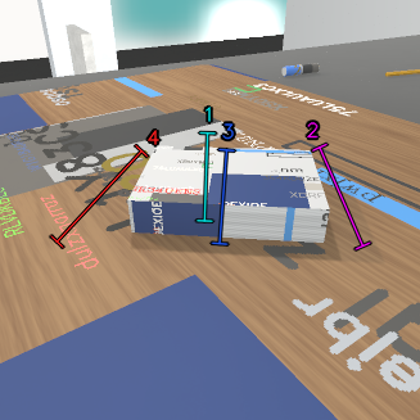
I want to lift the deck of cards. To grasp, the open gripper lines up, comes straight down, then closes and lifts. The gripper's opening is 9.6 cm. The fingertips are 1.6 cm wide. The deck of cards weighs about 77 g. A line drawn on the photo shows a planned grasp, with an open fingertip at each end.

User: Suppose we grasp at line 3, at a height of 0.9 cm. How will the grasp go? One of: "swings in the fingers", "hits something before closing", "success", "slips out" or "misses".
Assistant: success
